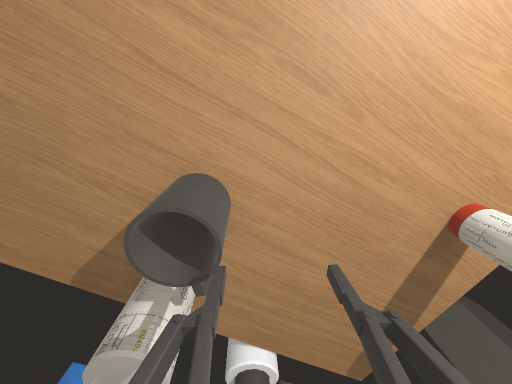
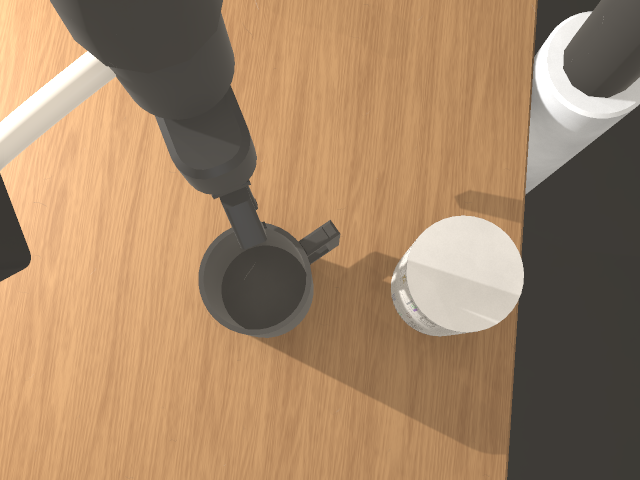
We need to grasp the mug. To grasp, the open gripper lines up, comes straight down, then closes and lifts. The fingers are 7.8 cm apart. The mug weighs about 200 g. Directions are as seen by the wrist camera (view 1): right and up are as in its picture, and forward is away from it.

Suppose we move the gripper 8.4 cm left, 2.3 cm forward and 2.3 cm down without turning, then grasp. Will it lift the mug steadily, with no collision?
No

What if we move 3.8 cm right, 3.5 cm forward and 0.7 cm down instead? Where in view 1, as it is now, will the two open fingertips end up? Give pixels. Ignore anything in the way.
(272, 264) and (354, 263)

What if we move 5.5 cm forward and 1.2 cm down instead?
(234, 262) and (309, 261)

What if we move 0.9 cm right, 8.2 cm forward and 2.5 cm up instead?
(243, 222) and (310, 222)

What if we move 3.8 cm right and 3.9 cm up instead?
(276, 220) and (376, 220)
